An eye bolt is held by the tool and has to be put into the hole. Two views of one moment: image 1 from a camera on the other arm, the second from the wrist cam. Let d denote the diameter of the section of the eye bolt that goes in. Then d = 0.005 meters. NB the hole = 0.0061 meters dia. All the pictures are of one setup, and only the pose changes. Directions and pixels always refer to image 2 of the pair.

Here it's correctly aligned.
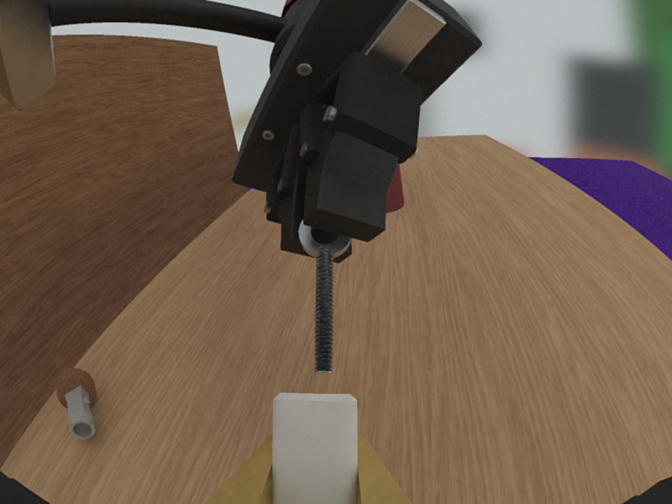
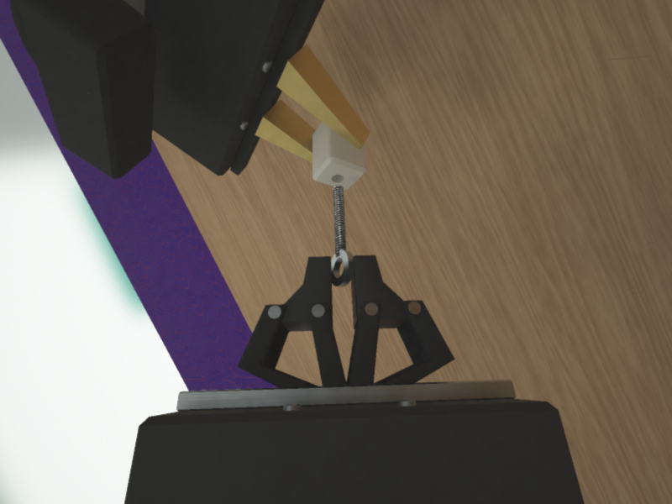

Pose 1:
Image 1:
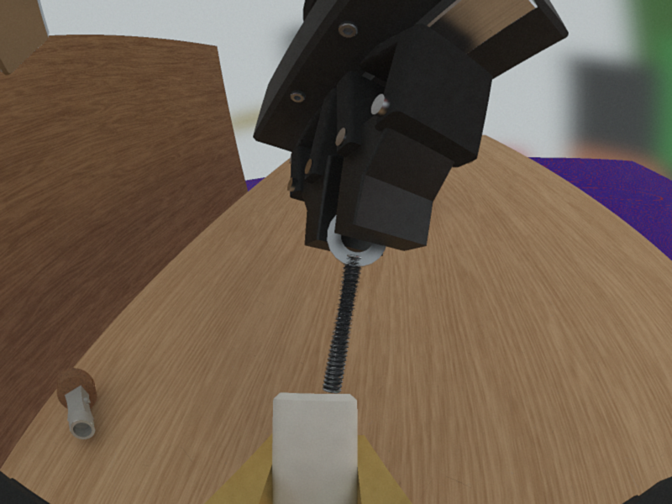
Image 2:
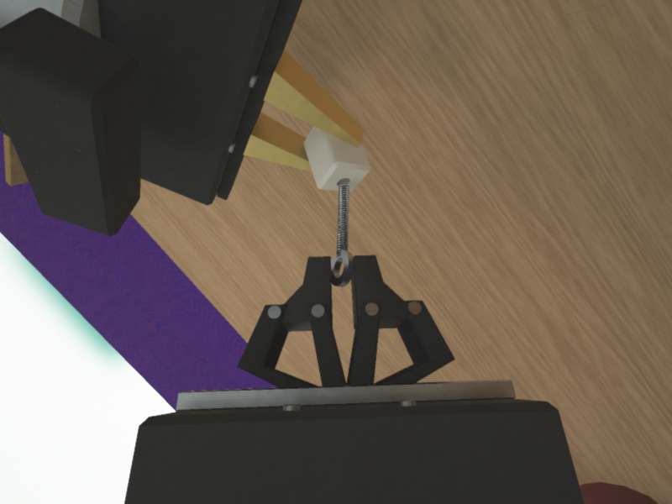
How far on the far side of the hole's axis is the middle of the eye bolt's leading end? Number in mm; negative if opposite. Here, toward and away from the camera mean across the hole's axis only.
2.2

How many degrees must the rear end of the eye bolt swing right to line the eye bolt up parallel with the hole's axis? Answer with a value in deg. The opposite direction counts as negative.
18.1
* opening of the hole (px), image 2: (343, 182)
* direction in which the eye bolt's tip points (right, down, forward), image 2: [0.03, -0.93, 0.36]
